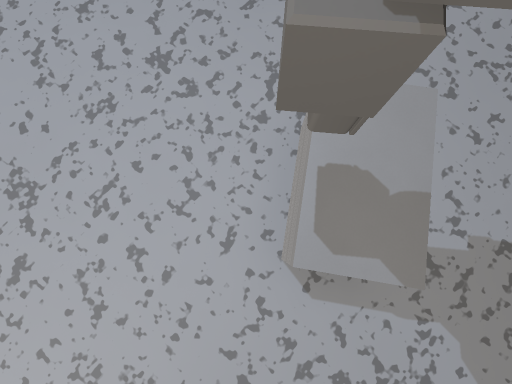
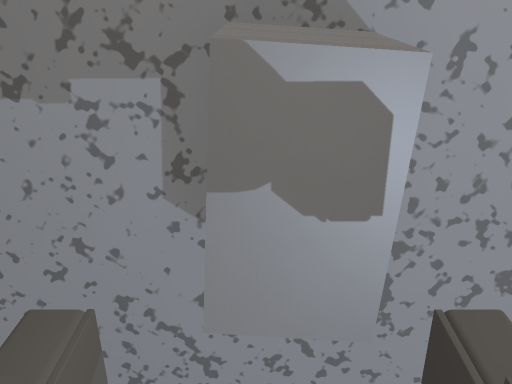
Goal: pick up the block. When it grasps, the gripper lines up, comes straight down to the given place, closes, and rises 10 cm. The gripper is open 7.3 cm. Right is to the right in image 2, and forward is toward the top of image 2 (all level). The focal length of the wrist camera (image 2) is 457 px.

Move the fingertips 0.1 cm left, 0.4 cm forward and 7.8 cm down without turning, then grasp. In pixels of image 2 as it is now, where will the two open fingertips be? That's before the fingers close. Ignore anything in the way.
(165, 193) and (358, 192)

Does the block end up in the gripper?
No
